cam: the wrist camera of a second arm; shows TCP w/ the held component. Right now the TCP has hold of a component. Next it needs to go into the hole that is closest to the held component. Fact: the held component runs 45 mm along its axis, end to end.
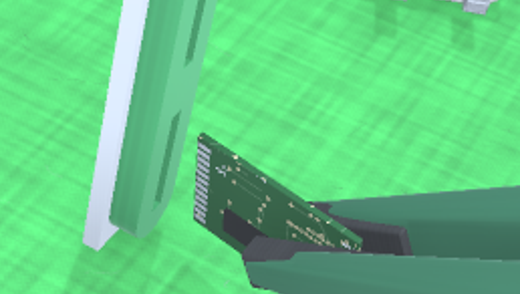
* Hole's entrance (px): (166, 161)
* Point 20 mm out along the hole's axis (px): (243, 201)
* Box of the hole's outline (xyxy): [152, 108, 181, 211]
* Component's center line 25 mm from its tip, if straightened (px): (295, 226)
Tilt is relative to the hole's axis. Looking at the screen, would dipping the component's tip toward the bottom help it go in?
Yes
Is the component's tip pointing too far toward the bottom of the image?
No
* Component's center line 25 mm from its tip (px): (281, 235)
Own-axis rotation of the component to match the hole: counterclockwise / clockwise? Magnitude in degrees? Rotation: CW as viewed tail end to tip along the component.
Clockwise, 6.6°
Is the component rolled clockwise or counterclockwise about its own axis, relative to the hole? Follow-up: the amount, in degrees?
Counterclockwise, 6.6°
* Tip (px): (197, 176)
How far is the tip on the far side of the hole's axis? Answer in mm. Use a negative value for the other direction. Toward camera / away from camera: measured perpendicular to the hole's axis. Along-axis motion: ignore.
0
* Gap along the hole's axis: 8 mm
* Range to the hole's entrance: 32.2 cm
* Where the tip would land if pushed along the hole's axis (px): (166, 161)
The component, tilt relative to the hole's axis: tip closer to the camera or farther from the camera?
Farther
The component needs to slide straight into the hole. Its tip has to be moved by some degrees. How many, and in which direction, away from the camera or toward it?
13.4 degrees, toward the camera.
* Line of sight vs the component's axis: 61.5°
